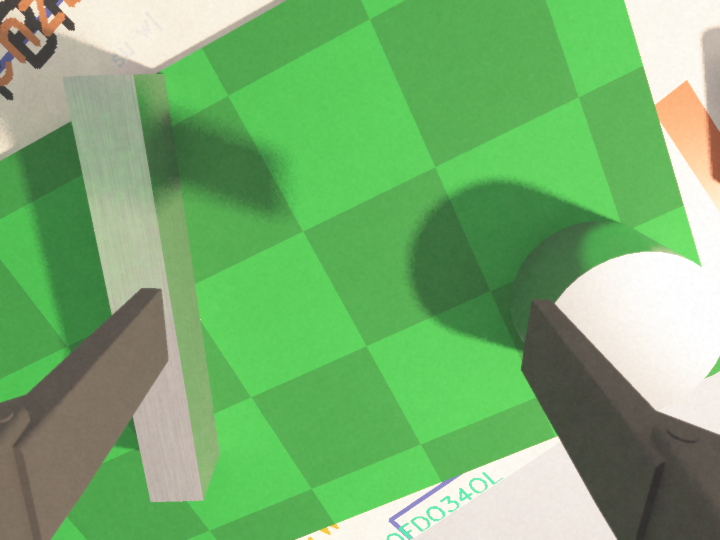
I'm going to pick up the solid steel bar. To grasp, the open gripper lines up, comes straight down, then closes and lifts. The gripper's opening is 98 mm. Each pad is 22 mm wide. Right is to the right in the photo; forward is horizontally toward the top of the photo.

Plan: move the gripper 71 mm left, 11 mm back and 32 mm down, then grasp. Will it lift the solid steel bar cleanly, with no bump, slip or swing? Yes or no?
No
